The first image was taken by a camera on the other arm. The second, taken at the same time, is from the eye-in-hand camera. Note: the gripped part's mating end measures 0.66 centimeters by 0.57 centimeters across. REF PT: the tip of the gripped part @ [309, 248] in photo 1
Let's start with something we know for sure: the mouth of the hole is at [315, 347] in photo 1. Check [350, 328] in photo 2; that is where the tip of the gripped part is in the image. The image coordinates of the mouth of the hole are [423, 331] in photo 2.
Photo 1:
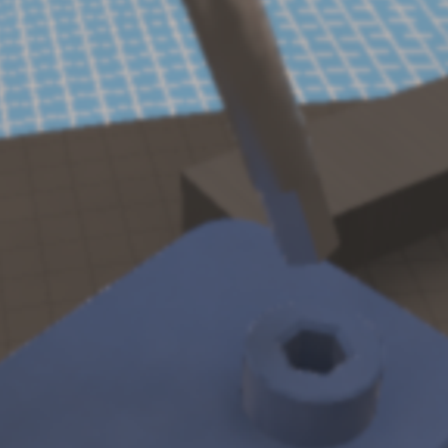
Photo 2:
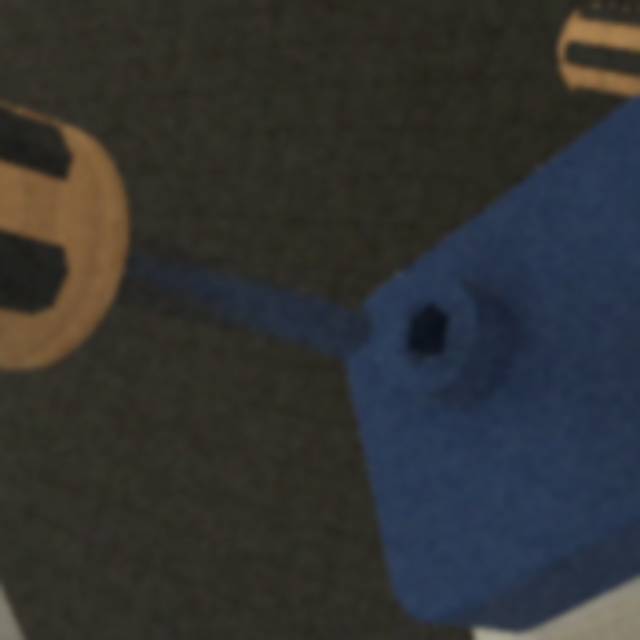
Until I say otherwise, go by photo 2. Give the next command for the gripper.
Swing the gripped part's rear end 17° away from the camera, pivoting on its leading end. Shift the gripped part 2.3 mm up in the image and 1.2 mm away from the camera. Then slide it straight in.
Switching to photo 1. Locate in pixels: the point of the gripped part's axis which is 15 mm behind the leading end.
[269, 130]
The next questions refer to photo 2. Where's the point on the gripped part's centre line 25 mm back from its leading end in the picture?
[219, 295]
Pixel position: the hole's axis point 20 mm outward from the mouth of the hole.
[296, 288]
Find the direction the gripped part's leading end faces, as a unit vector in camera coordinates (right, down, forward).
[0.68, 0.19, 0.71]
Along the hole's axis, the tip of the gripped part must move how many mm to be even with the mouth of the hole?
12.0 mm
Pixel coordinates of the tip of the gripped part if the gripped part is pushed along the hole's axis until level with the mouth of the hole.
[423, 352]
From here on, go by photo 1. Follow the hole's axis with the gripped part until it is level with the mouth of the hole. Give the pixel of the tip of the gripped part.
[301, 332]
